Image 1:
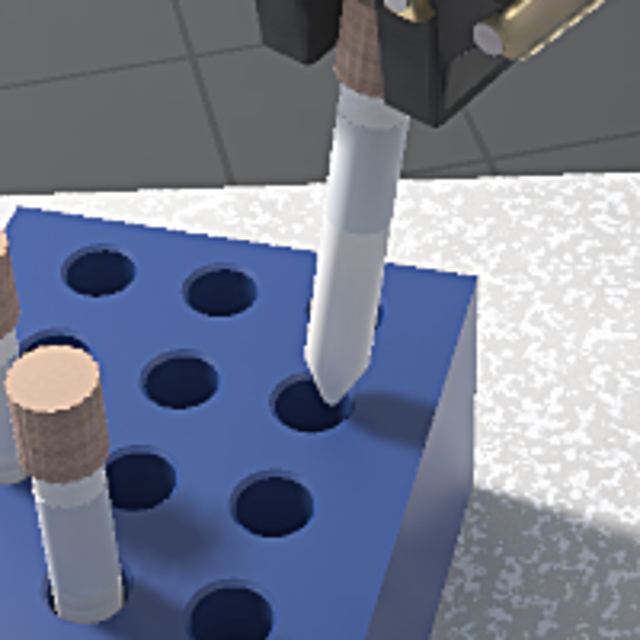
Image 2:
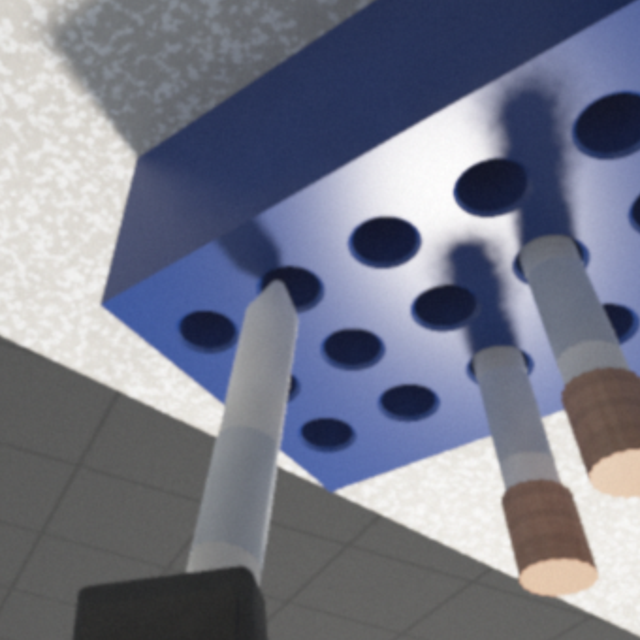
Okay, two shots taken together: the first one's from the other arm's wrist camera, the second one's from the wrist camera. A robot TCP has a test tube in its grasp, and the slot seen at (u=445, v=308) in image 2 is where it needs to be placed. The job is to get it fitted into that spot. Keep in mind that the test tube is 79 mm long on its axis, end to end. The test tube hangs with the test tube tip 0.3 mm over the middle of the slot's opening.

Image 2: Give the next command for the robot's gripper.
Tilt the test tube's rear end 7° right and 5° away from the camera, pivoting on its leading end. Shift the test tube 33 mm right and 11 mm away from the camera. Then guide it straight in.
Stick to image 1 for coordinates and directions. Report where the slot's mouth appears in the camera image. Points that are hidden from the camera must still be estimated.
[136, 477]
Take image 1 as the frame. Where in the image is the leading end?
[331, 398]
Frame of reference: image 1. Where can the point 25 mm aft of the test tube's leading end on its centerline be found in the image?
[348, 282]
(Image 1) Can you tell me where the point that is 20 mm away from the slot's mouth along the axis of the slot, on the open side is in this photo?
[124, 387]
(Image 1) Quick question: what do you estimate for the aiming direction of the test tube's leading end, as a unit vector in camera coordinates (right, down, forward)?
[-0.08, 0.78, 0.62]
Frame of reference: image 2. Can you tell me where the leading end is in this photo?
[277, 285]
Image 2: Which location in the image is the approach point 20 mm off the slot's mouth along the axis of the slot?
[464, 391]
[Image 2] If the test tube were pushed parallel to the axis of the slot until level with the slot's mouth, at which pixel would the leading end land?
[277, 284]
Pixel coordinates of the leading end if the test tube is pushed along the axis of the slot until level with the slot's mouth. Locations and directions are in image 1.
[331, 400]
